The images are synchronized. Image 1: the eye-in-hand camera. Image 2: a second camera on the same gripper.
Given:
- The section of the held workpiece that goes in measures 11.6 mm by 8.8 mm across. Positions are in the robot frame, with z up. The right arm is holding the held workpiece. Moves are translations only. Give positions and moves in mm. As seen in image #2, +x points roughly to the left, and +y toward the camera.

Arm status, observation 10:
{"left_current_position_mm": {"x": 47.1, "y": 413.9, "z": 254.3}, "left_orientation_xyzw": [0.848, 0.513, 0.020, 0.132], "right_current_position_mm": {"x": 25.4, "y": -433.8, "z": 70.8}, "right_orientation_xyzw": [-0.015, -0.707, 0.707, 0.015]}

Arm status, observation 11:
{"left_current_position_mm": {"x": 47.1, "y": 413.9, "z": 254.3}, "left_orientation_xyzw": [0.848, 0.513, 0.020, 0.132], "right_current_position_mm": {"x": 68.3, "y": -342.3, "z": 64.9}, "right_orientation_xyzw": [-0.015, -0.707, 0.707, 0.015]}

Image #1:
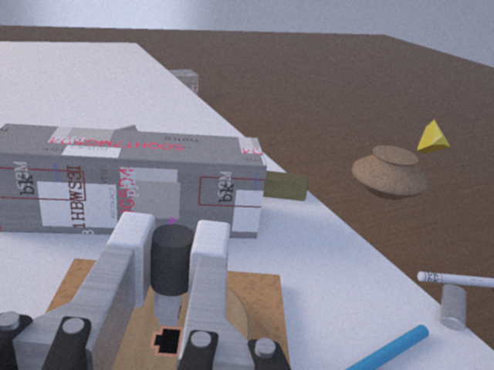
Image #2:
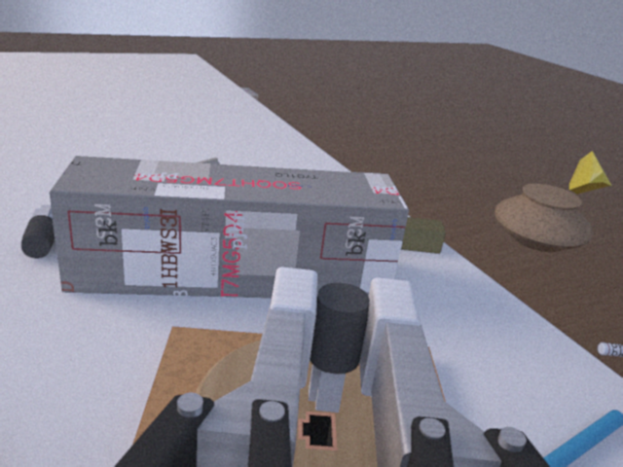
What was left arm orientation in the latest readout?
[0.848, 0.513, 0.020, 0.132]
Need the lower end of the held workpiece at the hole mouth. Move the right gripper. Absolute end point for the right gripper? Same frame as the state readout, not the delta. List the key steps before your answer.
Now at {"x": 68.3, "y": -342.3, "z": 64.9}
Move by {"x": 0.1, "y": -1.0, "z": -15.0}
x: 68.3 + 0.1 = 68.4
y: -342.3 - 1.0 = -343.3
z: 64.9 - 15.0 = 49.9
Answer: {"x": 68.4, "y": -343.3, "z": 49.9}
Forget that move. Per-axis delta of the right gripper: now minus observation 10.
{"x": 42.9, "y": 91.5, "z": -5.9}
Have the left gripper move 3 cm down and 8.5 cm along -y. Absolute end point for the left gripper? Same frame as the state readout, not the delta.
{"x": 47.1, "y": 328.9, "z": 224.3}
